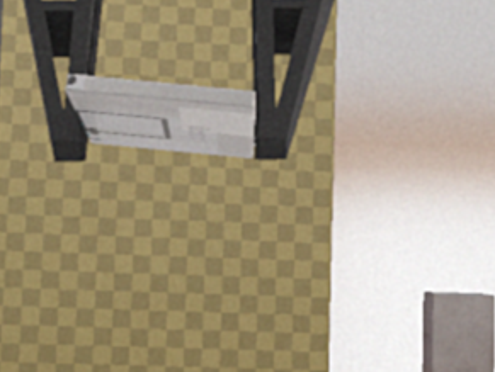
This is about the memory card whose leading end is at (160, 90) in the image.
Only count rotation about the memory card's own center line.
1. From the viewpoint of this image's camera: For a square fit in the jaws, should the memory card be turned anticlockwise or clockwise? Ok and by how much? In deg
Anticlockwise, 6°

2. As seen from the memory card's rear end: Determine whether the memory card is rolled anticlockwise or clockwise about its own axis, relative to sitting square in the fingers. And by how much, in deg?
Anticlockwise, 6°

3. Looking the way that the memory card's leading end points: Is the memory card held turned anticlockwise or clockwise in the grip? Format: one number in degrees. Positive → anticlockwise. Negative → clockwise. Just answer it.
6

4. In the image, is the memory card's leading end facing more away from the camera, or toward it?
Toward

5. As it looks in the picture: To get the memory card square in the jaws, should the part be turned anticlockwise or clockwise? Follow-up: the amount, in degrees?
Anticlockwise, 6°
